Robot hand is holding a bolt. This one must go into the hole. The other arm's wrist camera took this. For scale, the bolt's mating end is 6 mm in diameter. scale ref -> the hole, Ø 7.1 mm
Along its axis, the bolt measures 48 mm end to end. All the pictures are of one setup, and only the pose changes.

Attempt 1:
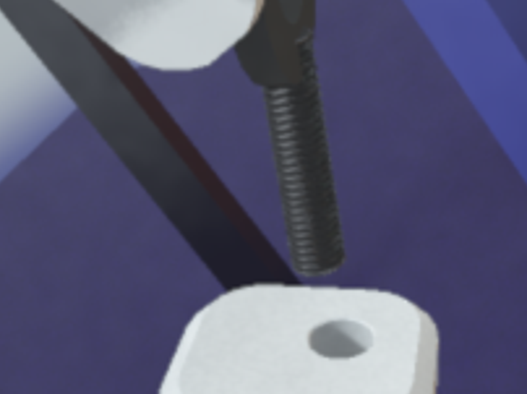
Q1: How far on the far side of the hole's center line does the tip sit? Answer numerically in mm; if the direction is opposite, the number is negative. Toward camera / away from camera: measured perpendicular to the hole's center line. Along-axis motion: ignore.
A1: 1

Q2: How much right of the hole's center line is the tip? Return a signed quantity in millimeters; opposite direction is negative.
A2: -2

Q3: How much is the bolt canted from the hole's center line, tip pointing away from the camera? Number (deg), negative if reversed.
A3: -2

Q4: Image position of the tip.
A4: x=319, y=262

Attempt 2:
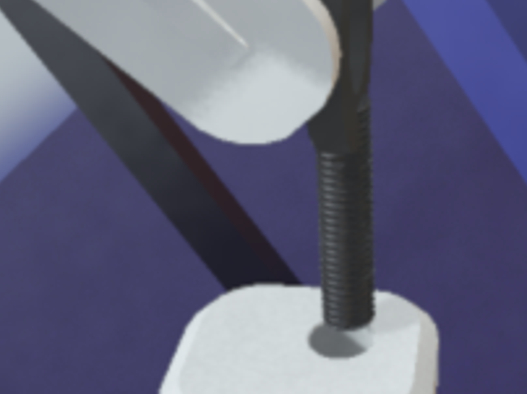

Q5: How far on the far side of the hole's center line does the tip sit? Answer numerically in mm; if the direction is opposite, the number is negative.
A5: 1

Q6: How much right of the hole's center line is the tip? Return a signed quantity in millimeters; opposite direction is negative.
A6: 1

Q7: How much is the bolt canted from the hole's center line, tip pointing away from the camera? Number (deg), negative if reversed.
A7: 0

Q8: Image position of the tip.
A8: x=348, y=317

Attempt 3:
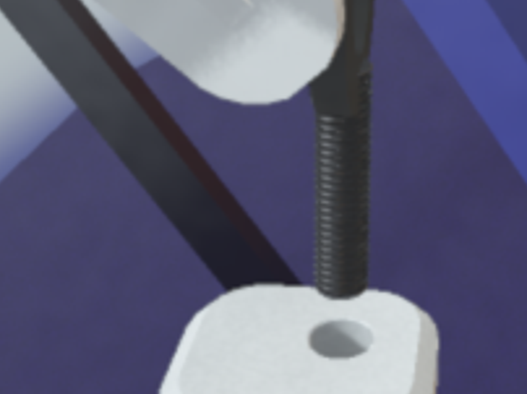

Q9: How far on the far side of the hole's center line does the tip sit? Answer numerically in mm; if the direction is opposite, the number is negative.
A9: 1

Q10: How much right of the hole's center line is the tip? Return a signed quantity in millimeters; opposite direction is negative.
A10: 0

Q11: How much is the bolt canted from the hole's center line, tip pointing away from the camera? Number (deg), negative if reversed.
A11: 0

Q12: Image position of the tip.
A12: x=341, y=286

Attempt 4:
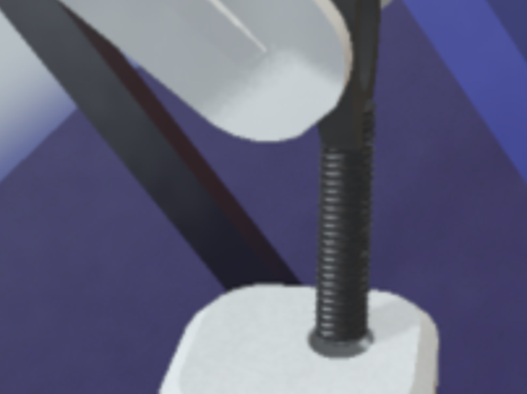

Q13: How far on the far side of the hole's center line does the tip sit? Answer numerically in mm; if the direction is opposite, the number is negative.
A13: 0

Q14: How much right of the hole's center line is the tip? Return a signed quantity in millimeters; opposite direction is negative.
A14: 0

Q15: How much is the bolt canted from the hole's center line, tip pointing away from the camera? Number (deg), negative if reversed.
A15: -9

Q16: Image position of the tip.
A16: x=341, y=333

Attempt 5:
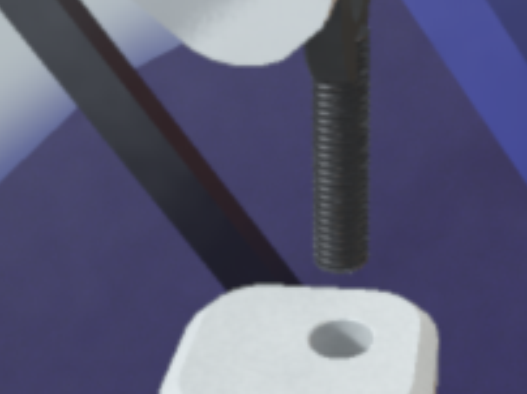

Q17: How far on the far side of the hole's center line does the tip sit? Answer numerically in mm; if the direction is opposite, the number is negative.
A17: 0

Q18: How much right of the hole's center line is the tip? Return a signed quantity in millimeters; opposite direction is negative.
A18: 0

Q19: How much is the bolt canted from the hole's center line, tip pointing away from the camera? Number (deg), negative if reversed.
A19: 0

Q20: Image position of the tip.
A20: x=341, y=259

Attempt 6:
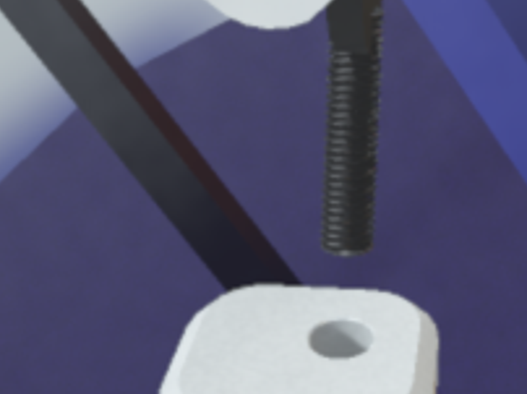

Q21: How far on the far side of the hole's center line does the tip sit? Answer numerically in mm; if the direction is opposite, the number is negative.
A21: 3

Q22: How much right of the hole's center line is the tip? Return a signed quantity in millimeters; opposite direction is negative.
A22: 1

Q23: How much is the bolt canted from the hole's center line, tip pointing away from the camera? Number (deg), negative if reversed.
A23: -10

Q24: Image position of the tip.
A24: x=347, y=247

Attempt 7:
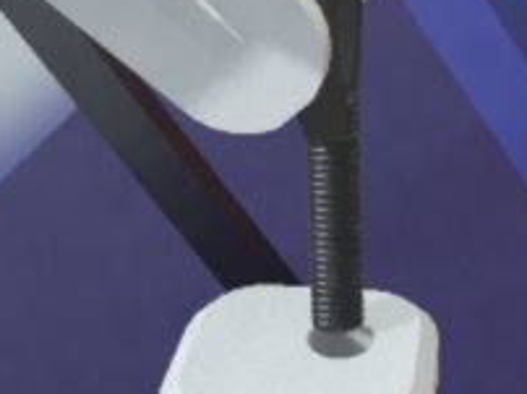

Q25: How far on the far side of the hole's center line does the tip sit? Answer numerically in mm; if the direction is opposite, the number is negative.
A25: 1

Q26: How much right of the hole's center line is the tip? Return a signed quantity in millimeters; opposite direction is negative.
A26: 0

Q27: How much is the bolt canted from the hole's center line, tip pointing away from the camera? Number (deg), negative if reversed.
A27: -7

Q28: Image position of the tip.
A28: x=338, y=322

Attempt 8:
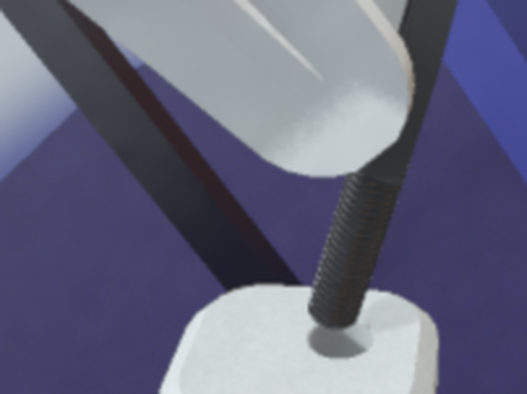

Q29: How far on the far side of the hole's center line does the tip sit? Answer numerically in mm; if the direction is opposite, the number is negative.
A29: 1

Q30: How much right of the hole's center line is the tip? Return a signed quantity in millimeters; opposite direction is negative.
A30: -1

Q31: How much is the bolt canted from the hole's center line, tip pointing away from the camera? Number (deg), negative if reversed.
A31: 9

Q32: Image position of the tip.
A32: x=333, y=311
